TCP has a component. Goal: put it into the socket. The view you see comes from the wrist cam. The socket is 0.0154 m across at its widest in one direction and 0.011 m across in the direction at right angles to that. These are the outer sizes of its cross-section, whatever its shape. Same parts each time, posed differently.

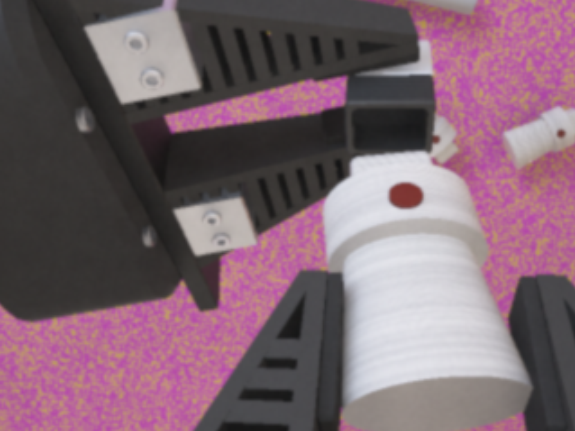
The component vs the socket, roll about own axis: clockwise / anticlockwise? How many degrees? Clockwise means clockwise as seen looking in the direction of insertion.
anticlockwise, 0.2 degrees
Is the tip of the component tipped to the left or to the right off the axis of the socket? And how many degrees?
left, 7.8 degrees
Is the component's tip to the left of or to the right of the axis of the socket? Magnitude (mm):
left, 0.1 mm
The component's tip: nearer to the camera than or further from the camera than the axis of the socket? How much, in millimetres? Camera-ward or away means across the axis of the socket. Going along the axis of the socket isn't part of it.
nearer, 0.2 mm
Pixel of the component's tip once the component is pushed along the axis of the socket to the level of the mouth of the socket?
(389, 129)

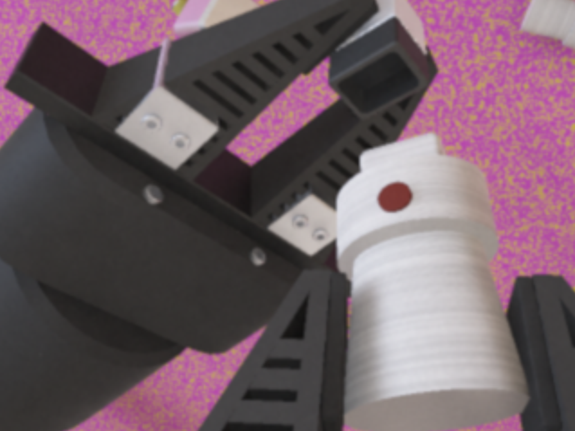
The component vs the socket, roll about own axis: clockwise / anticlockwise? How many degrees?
clockwise, 14.5 degrees
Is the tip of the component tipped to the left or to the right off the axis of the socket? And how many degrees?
left, 2.0 degrees
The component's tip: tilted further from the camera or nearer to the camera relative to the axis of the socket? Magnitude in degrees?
nearer, 3.2 degrees
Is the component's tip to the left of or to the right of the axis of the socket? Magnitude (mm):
right, 4.7 mm
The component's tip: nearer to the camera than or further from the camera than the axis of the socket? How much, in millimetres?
nearer, 2.0 mm
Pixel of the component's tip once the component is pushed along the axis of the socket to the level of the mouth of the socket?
(400, 75)

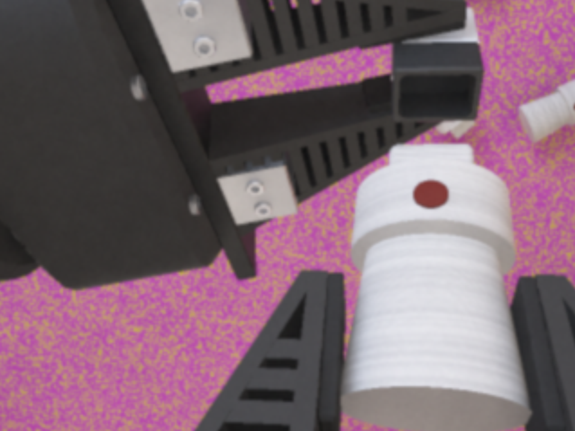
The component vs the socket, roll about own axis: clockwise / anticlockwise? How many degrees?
anticlockwise, 4.1 degrees
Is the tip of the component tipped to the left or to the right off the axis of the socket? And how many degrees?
right, 3.1 degrees
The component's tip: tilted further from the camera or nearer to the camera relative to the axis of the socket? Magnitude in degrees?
nearer, 2.3 degrees
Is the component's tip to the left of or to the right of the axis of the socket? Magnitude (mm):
left, 2.1 mm
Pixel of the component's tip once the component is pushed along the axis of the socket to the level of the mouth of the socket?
(426, 97)

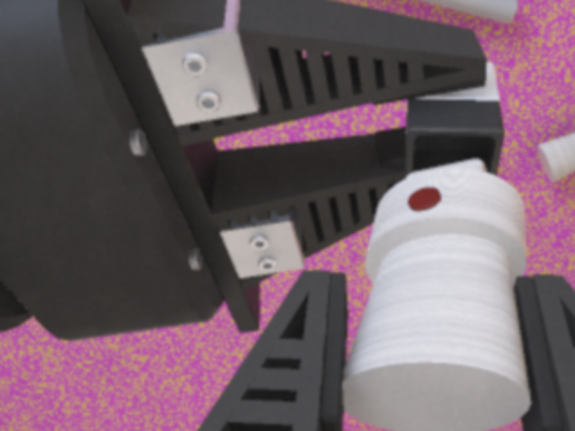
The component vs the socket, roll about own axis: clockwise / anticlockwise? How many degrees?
anticlockwise, 22.0 degrees
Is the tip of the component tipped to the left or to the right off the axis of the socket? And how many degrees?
right, 5.7 degrees
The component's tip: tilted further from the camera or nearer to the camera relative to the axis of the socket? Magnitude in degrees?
further, 6.4 degrees
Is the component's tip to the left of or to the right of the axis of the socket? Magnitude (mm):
left, 0.7 mm
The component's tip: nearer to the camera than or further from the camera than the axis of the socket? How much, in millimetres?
further, 1.7 mm
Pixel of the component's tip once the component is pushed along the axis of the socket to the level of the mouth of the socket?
(449, 164)
